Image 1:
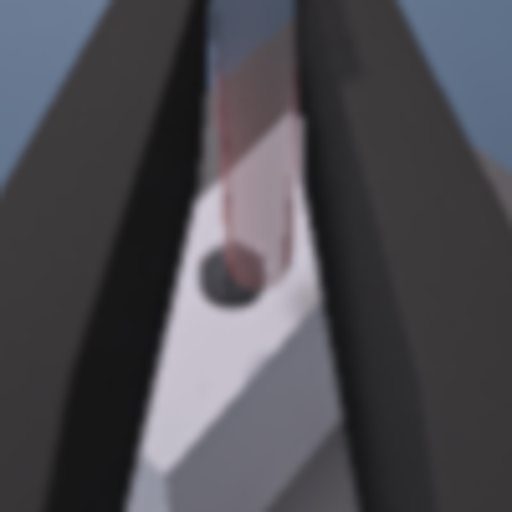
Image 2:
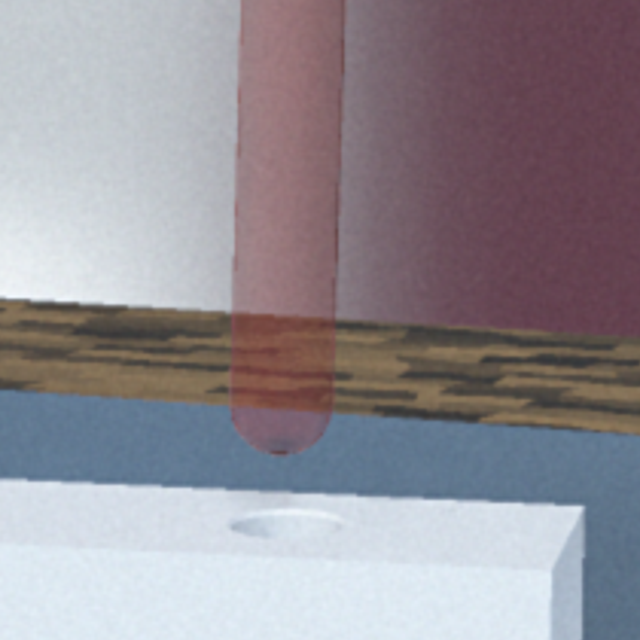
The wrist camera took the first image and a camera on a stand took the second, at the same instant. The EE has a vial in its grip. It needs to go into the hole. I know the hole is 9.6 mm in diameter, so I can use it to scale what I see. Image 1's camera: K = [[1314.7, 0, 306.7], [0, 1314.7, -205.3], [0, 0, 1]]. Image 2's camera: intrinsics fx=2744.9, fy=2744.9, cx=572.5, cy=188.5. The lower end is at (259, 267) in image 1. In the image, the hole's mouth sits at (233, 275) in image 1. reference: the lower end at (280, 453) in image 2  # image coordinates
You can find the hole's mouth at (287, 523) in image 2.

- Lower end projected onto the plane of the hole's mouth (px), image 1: (259, 284)
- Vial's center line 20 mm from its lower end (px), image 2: (286, 225)

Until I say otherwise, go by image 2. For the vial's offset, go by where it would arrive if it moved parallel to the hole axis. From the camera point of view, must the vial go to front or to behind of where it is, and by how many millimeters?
To front, 3.7 mm

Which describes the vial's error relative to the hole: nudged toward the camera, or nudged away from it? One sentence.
It's nudged away from the camera.
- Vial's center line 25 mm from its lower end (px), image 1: (258, 180)
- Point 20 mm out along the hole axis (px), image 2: (288, 293)

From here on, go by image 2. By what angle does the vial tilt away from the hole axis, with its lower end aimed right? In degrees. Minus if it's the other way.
-1.4

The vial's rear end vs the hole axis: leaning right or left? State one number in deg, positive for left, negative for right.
-1.4
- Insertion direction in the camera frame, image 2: [-0.02, 0.99, 0.12]
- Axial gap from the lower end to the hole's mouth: 5.3 mm

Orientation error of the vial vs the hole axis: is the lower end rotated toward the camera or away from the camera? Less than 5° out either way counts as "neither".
neither
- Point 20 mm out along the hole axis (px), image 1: (233, 207)
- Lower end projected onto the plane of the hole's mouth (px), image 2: (279, 513)
